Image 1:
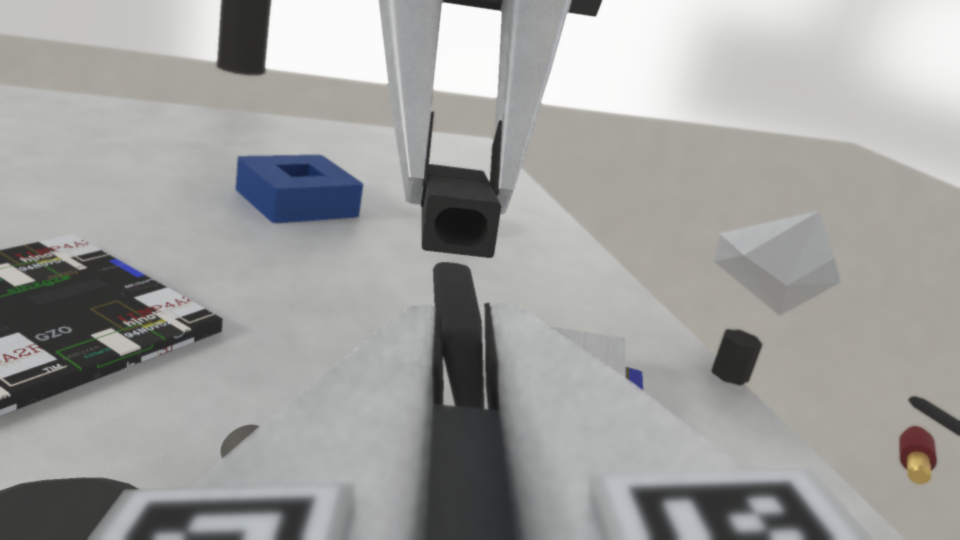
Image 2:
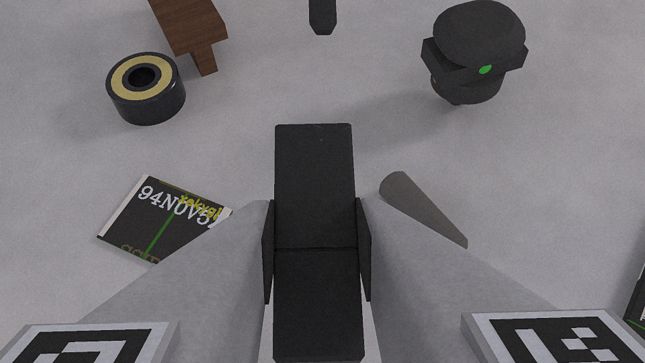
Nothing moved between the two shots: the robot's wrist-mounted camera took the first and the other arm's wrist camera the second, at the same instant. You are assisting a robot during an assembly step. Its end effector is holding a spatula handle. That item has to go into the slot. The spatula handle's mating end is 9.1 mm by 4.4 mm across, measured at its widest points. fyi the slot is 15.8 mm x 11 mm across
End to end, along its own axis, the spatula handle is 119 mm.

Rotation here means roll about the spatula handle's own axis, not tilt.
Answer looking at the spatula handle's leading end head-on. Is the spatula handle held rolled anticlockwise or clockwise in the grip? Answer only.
anticlockwise
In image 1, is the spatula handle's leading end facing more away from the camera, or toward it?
away
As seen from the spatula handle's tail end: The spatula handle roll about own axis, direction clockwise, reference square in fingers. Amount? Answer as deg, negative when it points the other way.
+9
